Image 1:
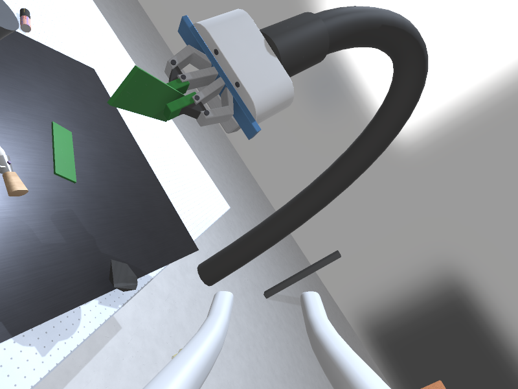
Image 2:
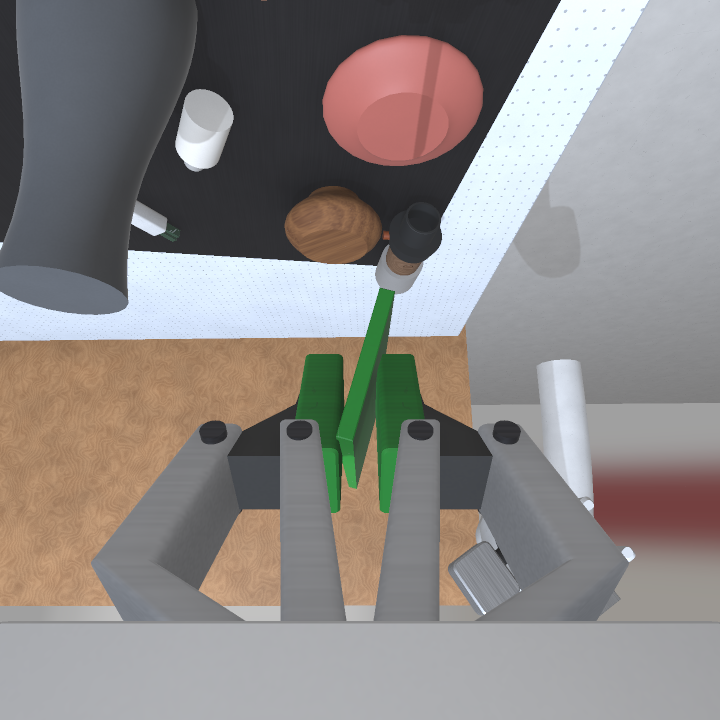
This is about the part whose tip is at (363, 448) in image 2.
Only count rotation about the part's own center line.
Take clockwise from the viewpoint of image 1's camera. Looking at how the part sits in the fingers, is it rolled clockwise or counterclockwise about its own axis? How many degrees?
15 degrees counterclockwise

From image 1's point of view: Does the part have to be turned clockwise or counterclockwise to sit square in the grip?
Clockwise

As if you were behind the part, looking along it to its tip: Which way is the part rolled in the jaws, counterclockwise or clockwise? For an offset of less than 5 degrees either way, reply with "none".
Clockwise

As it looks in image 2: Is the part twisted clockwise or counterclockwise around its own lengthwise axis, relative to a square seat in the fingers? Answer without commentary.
Clockwise

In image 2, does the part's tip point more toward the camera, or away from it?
Away
